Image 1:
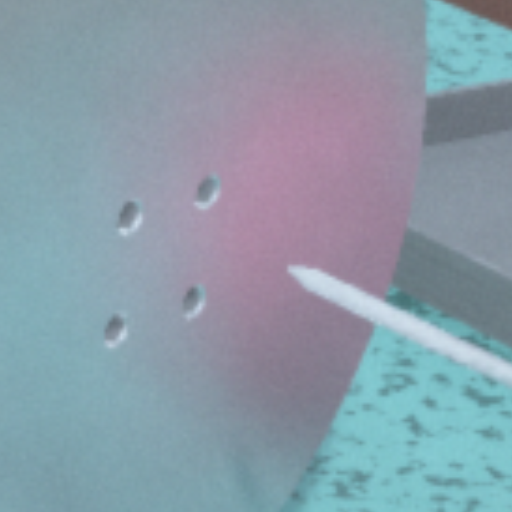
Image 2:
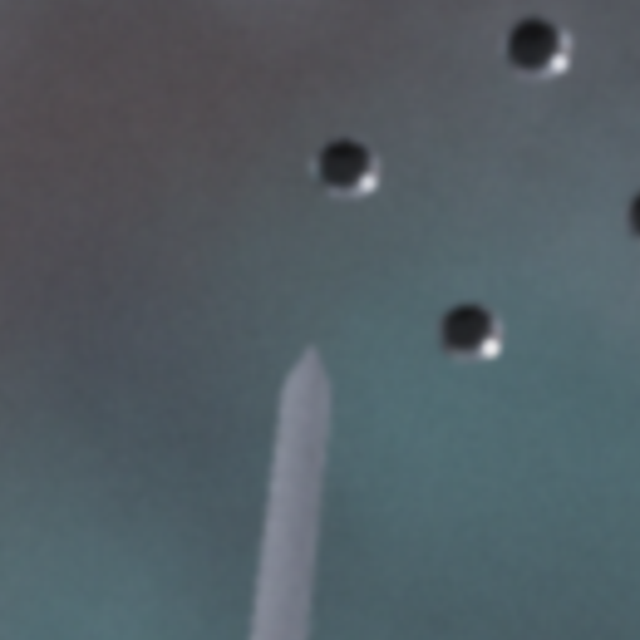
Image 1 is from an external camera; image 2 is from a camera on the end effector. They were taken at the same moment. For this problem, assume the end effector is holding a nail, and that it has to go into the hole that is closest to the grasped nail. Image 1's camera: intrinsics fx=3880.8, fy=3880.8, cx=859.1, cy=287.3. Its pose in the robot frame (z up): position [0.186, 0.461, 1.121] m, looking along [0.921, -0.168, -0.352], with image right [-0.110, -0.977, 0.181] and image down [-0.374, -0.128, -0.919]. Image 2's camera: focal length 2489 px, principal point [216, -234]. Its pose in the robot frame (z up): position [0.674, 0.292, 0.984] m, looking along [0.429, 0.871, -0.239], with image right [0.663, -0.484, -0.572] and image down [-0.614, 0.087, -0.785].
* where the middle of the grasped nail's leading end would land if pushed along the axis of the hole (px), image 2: [298, 153]

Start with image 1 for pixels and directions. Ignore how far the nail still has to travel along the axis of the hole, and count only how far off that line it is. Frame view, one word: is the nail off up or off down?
up

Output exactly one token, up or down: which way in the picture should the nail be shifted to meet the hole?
down
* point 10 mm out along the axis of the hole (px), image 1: [181, 237]
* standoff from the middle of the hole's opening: 31.9 mm
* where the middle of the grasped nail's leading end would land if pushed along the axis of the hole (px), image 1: [122, 200]

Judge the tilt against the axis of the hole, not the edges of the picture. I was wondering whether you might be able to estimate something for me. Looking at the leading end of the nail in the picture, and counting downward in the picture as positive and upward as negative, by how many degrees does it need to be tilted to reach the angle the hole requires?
+3°

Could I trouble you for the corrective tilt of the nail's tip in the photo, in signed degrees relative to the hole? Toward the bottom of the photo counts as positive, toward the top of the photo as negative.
+3°
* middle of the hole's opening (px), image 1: [130, 216]
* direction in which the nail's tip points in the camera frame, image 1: [-0.79, -0.35, 0.51]
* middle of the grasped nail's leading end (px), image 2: [312, 350]

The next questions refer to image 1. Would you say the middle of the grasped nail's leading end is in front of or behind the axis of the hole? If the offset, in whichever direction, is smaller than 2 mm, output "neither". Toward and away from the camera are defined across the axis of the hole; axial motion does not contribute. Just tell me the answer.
in front
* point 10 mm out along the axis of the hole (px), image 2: [351, 222]
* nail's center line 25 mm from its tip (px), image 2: [285, 580]

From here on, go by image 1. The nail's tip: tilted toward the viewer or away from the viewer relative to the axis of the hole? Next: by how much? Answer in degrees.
away, 6 degrees
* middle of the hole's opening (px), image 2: [345, 167]
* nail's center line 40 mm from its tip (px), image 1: [486, 364]
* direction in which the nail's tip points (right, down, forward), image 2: [0.10, -0.36, 0.93]
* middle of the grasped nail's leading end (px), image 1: [288, 267]
